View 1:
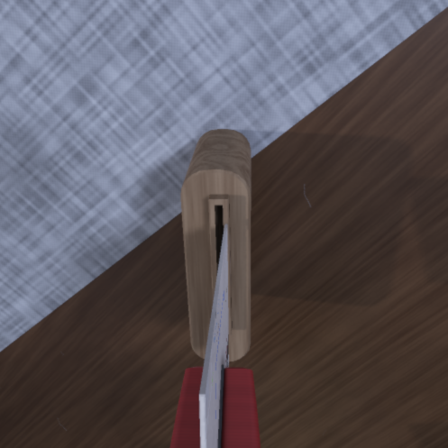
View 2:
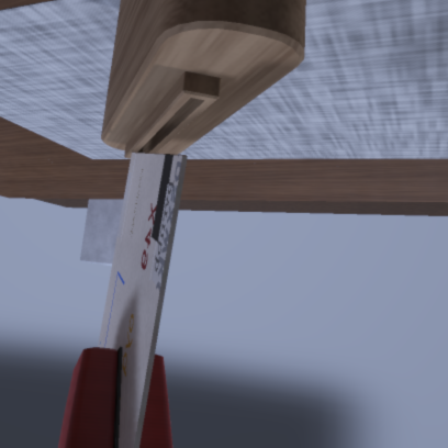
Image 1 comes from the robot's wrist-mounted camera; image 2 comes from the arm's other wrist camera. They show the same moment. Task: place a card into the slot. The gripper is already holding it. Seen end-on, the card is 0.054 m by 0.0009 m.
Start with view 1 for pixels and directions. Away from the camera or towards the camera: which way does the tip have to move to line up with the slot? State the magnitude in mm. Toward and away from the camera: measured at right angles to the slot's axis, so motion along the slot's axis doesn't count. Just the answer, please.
5.3 mm towards
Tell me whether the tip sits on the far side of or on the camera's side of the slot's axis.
Far side
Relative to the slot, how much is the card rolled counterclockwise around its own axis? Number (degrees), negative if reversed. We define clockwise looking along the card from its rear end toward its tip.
0
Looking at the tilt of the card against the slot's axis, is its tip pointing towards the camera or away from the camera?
Away
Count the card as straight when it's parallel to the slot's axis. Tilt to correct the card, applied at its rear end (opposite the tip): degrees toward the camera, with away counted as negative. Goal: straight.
-13°
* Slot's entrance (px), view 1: (220, 272)
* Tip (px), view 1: (226, 295)
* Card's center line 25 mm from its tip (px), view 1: (223, 334)
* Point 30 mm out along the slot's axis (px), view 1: (214, 333)
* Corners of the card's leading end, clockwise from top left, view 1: (224, 227), (227, 227), (228, 359), (226, 359)
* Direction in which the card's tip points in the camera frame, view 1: [0.02, -0.20, 0.98]
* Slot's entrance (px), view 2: (160, 135)
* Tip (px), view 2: (153, 153)
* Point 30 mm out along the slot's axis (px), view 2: (146, 268)
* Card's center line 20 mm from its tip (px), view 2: (137, 244)
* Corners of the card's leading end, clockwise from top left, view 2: (132, 152), (180, 154), (185, 155), (136, 152)
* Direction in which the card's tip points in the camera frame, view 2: [0.17, -0.98, 0.08]
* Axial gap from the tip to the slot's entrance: 5.9 mm
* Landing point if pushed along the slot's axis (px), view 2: (156, 127)
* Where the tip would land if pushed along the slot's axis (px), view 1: (227, 285)
